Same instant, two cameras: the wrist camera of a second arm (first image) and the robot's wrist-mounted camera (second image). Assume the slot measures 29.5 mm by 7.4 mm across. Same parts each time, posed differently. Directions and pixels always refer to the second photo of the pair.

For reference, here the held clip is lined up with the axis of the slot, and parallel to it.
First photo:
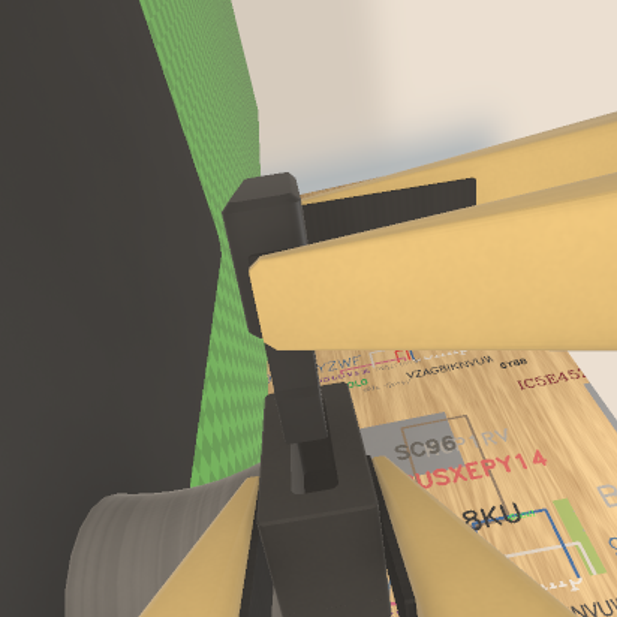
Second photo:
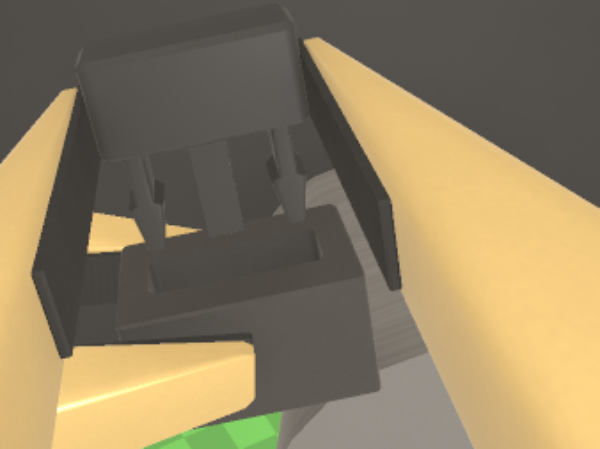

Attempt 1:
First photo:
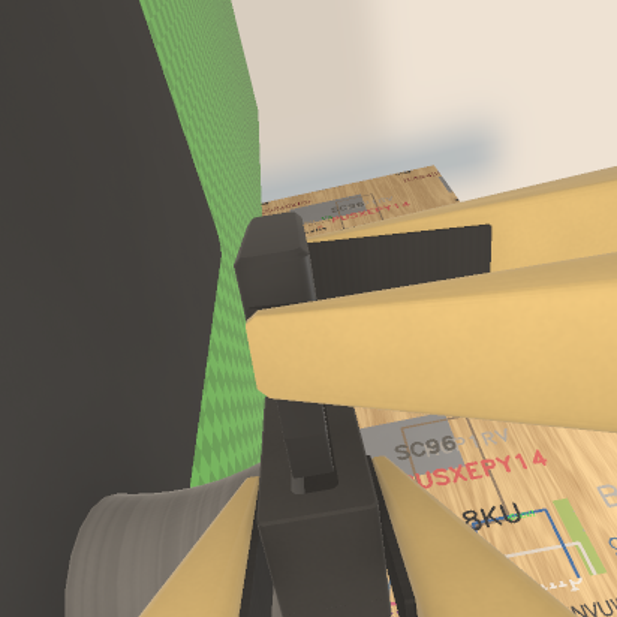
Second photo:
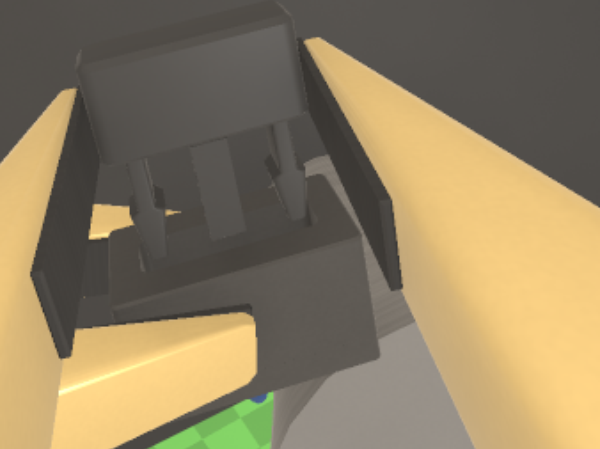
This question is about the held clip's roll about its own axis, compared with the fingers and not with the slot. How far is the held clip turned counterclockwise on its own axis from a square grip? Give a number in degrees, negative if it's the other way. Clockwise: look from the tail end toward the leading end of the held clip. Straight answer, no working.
6
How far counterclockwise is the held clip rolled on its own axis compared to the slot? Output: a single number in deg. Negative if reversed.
0
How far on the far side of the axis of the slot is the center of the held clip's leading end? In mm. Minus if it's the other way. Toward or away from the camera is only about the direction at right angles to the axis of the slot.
0.0
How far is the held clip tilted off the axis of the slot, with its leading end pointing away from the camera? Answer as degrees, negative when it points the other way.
0
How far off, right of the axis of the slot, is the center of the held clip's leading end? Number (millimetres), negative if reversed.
0.1

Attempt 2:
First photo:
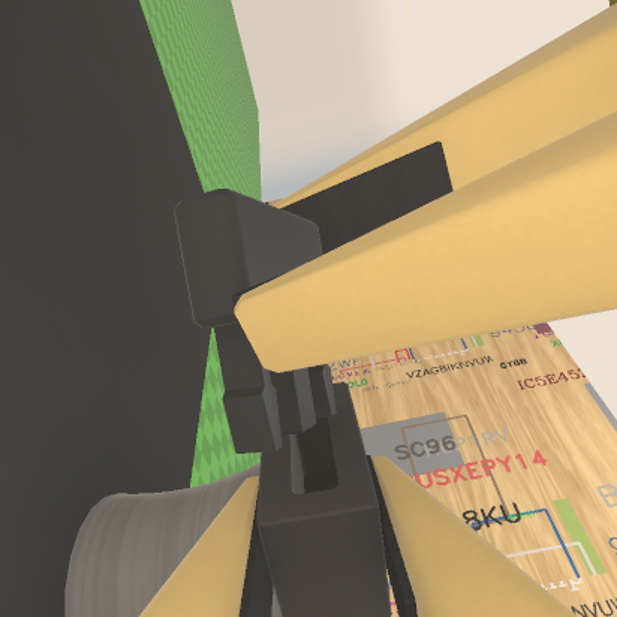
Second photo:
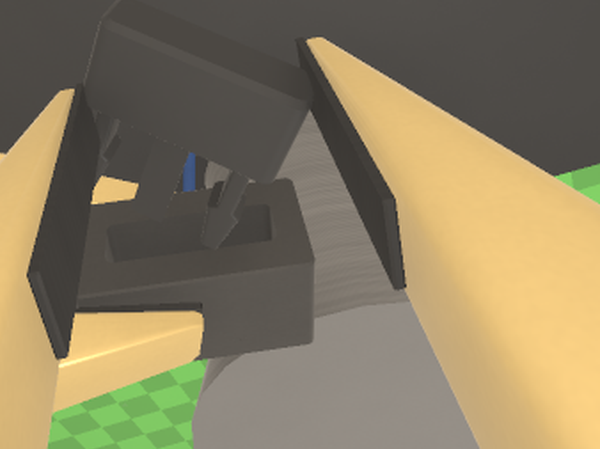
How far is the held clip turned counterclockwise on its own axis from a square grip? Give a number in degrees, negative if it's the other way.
-23
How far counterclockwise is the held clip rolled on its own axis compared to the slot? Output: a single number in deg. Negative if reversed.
-22
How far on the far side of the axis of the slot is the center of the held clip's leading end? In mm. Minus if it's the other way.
2.9
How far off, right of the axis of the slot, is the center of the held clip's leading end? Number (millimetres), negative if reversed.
-5.7
